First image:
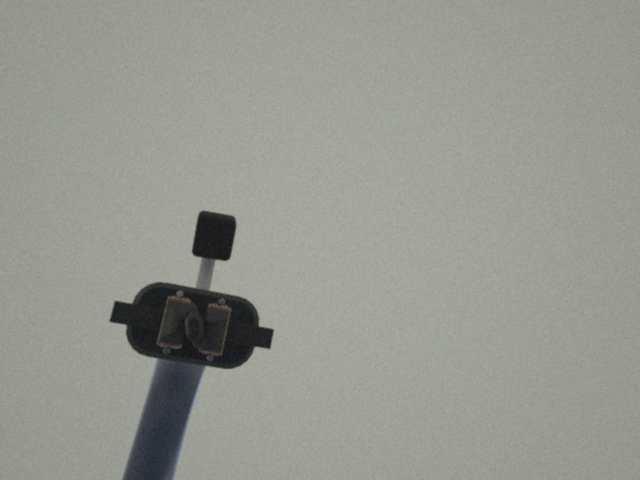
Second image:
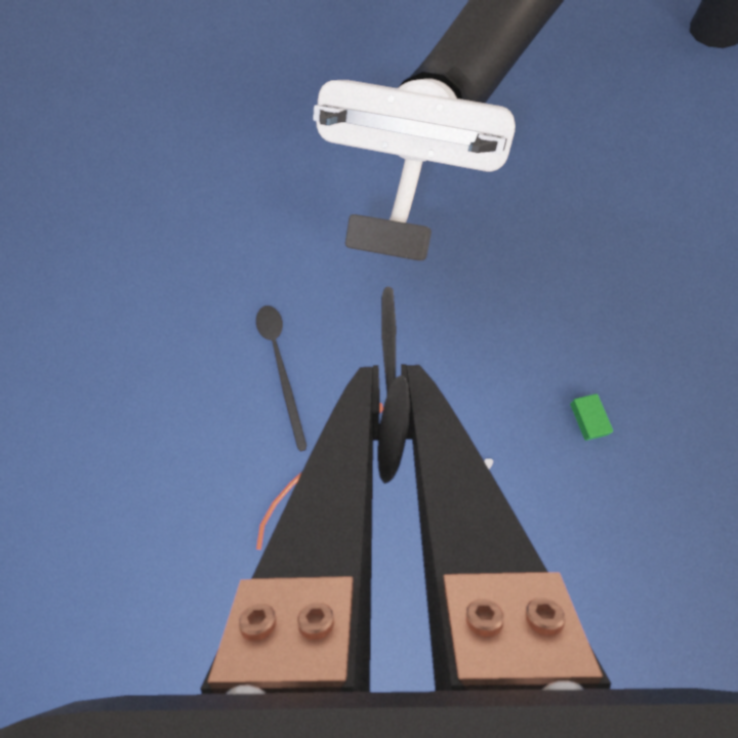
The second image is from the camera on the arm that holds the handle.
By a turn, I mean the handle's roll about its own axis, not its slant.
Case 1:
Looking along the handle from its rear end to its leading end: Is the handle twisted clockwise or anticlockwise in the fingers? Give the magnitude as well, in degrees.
17° clockwise
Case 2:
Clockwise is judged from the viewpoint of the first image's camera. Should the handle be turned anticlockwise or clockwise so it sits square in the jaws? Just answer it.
clockwise
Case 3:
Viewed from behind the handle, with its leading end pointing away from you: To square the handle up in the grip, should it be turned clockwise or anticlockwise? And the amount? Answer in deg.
17° anticlockwise
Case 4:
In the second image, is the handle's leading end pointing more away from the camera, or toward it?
away
